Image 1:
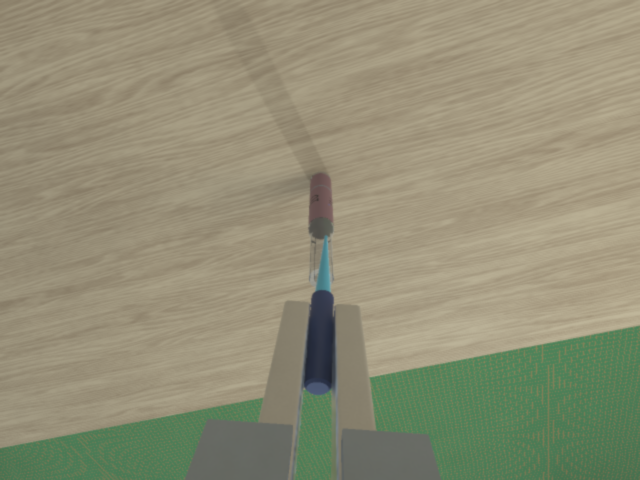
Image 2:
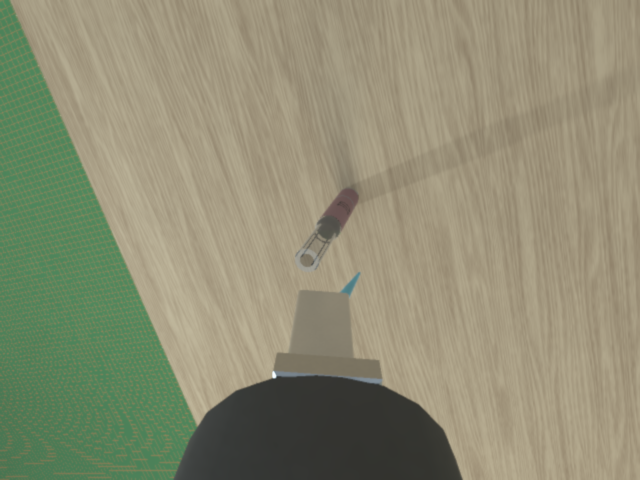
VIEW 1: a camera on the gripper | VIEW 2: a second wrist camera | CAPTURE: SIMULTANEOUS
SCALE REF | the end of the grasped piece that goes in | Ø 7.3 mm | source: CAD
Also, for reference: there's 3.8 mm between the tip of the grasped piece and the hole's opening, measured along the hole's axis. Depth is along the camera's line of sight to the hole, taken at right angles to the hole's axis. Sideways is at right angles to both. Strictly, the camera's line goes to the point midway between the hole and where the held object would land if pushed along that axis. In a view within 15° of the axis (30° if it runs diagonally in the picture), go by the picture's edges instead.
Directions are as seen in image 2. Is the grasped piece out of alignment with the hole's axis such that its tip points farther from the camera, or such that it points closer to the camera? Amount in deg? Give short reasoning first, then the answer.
If it were straight, the grasped piece would be seen about 27° from end-on
It's seen about 26° from end-on
Its tail end leans 27 - 26 = 1° closer to the camera, so its tip points farther from the camera
=> Farther, 1 degree
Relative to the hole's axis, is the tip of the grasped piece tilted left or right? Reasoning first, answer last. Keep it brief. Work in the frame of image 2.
Tip at [359, 273]
20 mm back along its center line: [349, 288]
If it were straight, that would be at [353, 290]
The difference has a component of 4.6 px left
At about 2.07 px/mm, that's 4.6 / 2.07 = 2.2 mm
Its tail end leans asin(2.2 / 20) = 6° that way, so its tip points right
=> Right
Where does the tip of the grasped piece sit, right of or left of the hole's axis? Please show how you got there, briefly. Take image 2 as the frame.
Tip at [359, 273], hole at [306, 260]
Gap along the axis ≈ 3.8 mm
Pushed straight in, it lands at [360, 270]
Its miss has a component of 52.1 px right
Scale that way ≈ 1.84 px/mm
Offset = 52.1 / 1.84 = 28.3 mm
=> Right
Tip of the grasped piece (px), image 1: [325, 236]
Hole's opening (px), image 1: [321, 278]
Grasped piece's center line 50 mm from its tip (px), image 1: [322, 308]
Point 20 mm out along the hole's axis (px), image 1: [321, 302]
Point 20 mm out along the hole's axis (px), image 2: [296, 276]
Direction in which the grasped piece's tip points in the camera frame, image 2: [0.33, -0.30, 0.89]
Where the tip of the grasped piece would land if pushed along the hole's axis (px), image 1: [325, 232]
